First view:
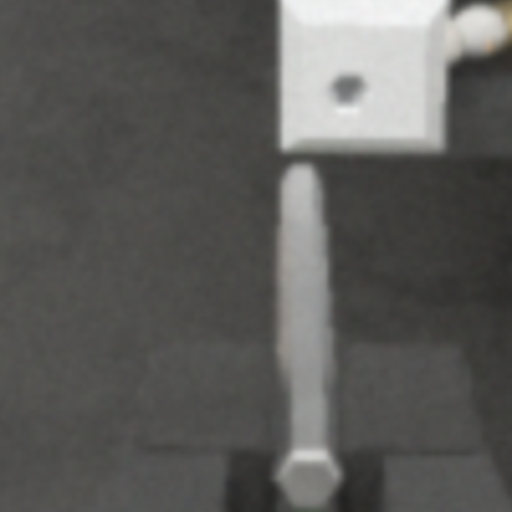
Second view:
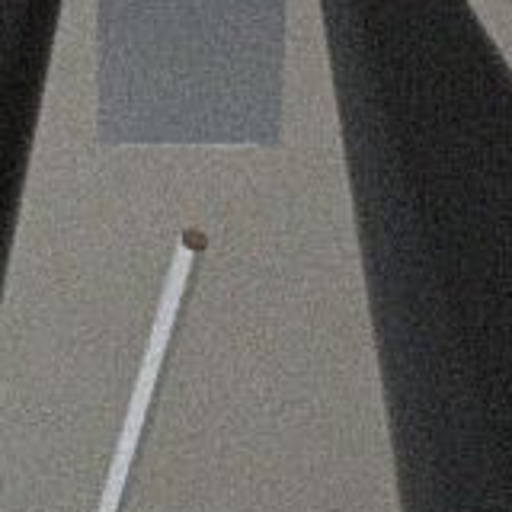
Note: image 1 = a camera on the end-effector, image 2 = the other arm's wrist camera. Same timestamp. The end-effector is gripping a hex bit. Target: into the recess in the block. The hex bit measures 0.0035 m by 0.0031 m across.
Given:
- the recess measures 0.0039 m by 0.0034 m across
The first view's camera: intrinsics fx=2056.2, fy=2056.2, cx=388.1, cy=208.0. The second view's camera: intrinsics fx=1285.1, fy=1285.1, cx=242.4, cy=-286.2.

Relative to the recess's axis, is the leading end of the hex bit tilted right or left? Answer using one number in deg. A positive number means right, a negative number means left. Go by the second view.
12

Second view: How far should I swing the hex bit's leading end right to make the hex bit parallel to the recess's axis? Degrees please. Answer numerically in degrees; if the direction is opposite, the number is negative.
-12

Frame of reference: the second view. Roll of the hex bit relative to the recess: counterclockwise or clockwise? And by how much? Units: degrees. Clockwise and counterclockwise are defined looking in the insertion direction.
Can't tell exactly from this view: somewhere between 6 degrees clockwise and 26 degrees counterclockwise. A closer look or another angle would help.

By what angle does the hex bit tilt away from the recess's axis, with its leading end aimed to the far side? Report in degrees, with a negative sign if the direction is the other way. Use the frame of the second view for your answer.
0

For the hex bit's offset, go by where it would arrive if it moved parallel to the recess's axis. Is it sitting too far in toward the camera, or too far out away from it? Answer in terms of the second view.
Too far out away from it
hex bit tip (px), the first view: (301, 183)
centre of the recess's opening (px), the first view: (347, 92)
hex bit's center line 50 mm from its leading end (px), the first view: (304, 329)
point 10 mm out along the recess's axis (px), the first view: (350, 129)
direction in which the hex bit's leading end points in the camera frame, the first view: [-0.05, -0.21, 0.98]
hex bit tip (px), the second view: (194, 238)
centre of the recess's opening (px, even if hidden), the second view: (201, 90)
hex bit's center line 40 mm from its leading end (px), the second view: (120, 482)
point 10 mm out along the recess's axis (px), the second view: (199, 169)
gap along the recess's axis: 0.0241 m
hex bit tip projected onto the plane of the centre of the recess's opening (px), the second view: (198, 59)
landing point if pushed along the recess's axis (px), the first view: (299, 89)

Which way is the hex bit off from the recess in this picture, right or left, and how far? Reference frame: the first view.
Left, 4.8 mm

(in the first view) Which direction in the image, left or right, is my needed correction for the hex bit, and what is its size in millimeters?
Right, 4.8 mm
